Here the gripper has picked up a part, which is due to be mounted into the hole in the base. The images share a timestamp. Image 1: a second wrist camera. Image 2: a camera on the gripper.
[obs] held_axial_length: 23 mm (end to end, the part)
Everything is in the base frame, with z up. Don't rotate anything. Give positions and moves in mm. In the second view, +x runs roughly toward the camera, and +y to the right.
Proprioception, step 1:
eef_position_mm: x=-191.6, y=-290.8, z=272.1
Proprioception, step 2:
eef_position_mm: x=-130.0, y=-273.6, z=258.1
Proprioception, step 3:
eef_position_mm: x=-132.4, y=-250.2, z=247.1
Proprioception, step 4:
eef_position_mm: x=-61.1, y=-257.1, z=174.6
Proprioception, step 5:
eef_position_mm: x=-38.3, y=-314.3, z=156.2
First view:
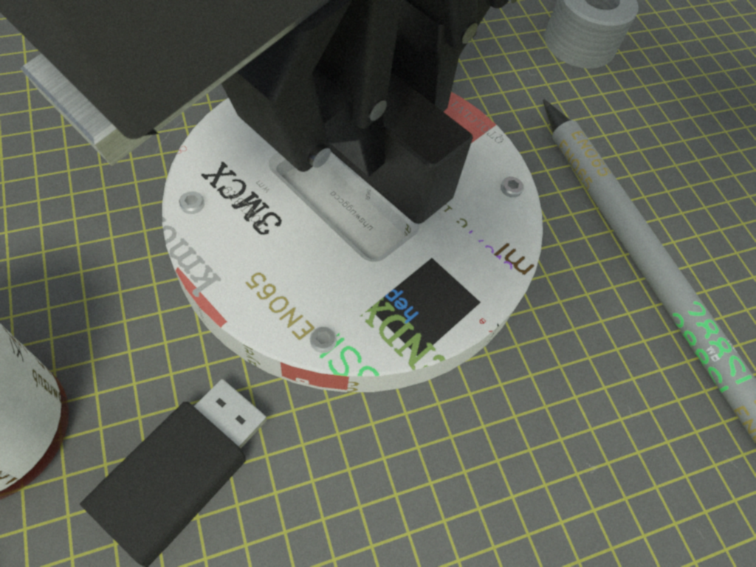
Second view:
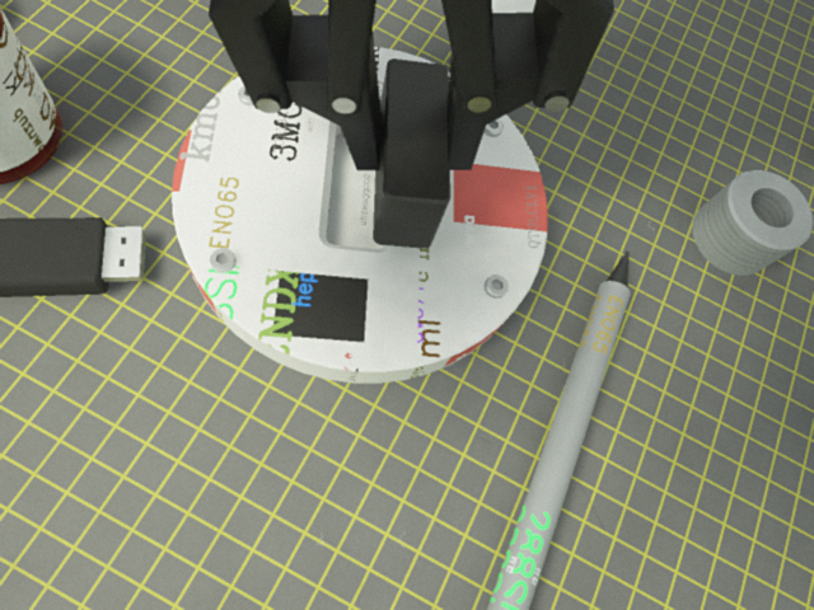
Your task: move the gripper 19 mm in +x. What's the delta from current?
x=19.0, y=0.0, z=0.0
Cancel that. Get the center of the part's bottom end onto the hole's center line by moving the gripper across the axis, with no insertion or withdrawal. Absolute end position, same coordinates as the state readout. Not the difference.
x=-41.7, y=-325.3, z=156.2
